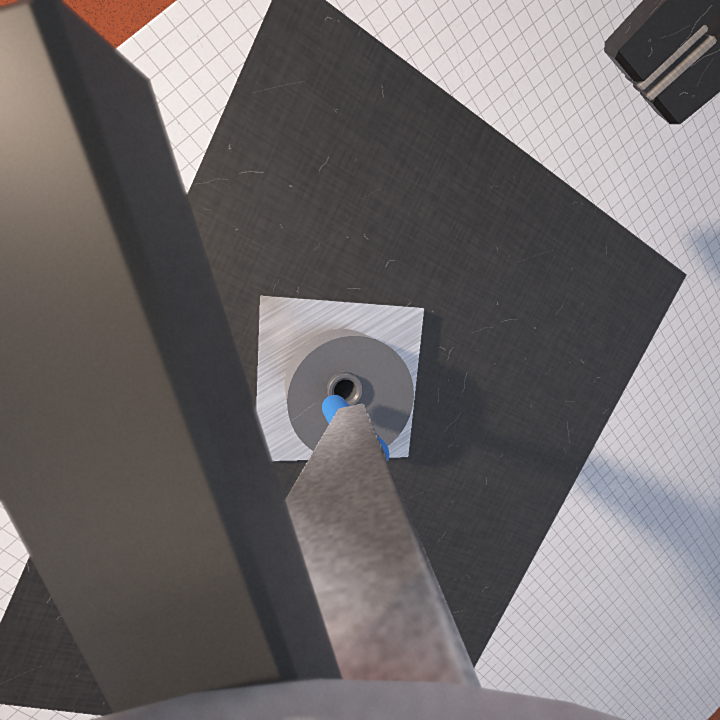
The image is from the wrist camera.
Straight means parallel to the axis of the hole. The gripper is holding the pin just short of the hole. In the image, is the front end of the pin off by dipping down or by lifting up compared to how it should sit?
down

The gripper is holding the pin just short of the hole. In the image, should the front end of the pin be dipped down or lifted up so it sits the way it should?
up

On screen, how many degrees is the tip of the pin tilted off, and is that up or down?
6°, down

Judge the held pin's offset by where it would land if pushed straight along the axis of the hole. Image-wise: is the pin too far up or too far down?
Too far down

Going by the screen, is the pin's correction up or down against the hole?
The correction is up on the screen.

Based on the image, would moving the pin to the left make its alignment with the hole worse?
Yes

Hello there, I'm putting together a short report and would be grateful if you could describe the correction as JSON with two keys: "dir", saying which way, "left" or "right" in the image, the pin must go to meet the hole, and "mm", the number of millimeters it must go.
{"dir": "right", "mm": 8}
